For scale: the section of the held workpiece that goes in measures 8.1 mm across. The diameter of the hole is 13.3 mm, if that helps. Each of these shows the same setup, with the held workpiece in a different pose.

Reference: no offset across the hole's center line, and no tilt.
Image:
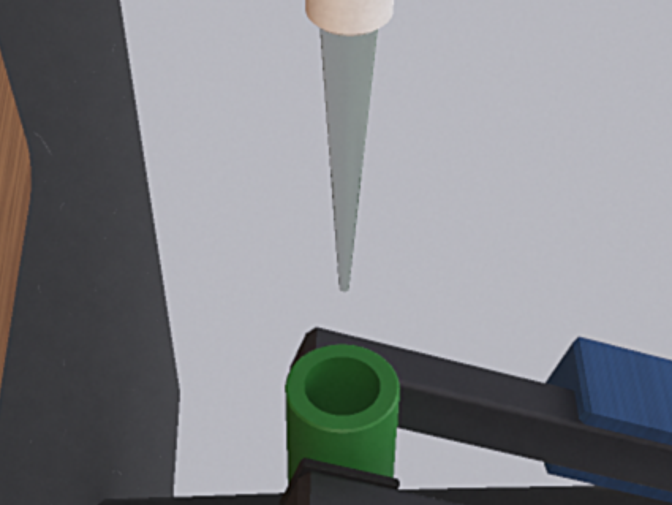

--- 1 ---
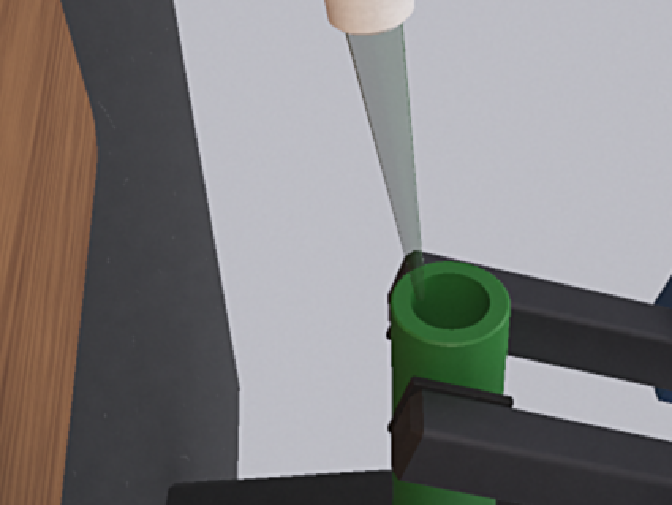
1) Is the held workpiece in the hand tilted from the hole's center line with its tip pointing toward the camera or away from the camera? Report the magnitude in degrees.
toward, 1 degree
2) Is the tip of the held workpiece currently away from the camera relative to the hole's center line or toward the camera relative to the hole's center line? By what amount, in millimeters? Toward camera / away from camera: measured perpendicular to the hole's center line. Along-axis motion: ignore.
toward, 7 mm
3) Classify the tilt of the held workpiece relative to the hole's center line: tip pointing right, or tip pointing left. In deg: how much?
right, 8 degrees
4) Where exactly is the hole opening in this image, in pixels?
(450, 300)
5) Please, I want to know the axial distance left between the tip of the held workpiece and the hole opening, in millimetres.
7 mm

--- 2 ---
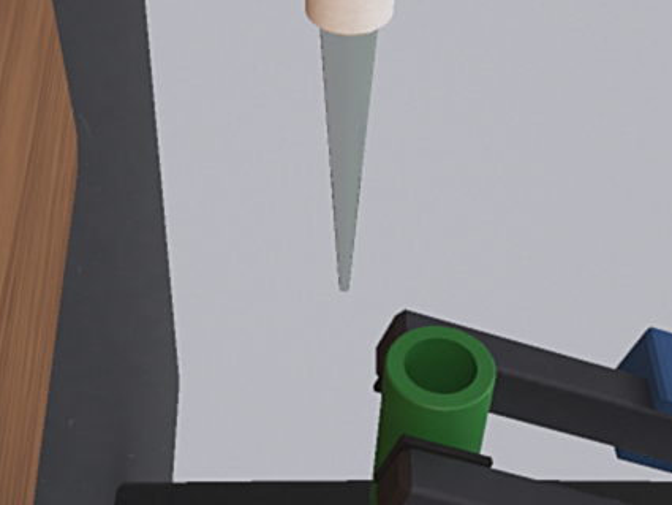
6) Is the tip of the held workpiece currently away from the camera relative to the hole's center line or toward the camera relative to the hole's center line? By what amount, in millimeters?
toward, 9 mm
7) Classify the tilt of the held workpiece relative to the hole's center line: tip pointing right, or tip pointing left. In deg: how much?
right, 2 degrees
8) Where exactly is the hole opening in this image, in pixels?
(440, 365)
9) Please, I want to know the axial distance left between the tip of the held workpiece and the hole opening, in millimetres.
25 mm
